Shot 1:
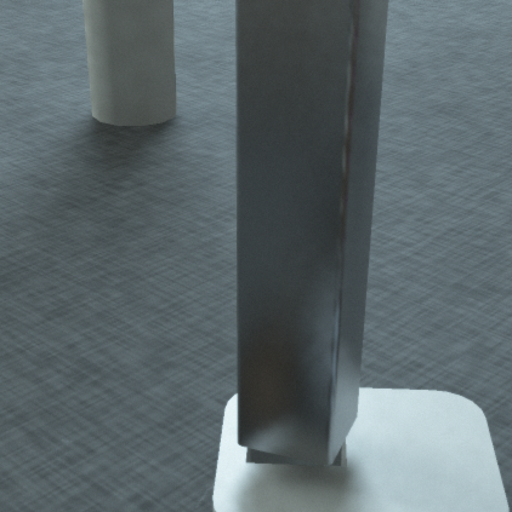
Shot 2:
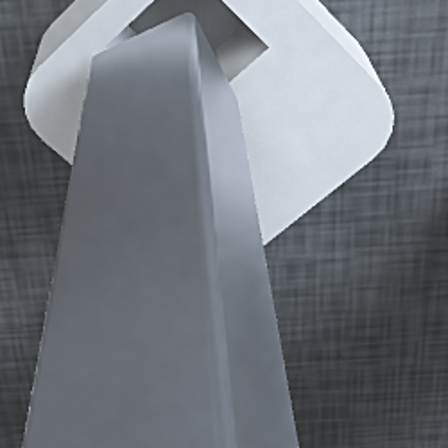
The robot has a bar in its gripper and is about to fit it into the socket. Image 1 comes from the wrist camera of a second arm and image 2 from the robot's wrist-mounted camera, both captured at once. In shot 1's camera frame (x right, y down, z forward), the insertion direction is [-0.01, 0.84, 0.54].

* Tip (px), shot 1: (298, 428)
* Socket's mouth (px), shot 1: (297, 435)
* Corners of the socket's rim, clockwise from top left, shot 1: (251, 406), (344, 410), (347, 466), (245, 462)
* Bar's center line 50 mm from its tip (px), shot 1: (306, 198)
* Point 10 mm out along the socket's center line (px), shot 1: (298, 396)
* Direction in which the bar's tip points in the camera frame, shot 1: [-0.01, 0.84, 0.54]
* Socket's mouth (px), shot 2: (187, 46)
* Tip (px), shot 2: (165, 82)
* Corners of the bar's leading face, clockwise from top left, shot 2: (87, 58), (191, 9), (240, 105), (140, 149)
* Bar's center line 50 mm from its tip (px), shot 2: (166, 240)
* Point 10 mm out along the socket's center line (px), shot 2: (189, 68)
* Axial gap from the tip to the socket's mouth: 5.9 mm
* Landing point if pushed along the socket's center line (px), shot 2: (165, 69)
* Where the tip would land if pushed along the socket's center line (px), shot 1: (297, 451)
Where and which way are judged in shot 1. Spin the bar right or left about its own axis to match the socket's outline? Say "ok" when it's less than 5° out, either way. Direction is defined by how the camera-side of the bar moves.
Right
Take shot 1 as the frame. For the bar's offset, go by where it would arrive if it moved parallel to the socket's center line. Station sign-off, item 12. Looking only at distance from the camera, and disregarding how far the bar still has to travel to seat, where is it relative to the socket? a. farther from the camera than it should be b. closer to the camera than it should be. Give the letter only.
b
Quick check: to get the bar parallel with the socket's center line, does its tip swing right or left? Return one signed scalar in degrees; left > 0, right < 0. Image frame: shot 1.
0
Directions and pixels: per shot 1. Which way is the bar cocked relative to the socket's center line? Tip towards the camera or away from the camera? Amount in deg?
0°
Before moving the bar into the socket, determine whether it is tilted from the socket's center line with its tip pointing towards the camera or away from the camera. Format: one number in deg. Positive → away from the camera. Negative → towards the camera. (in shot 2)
0
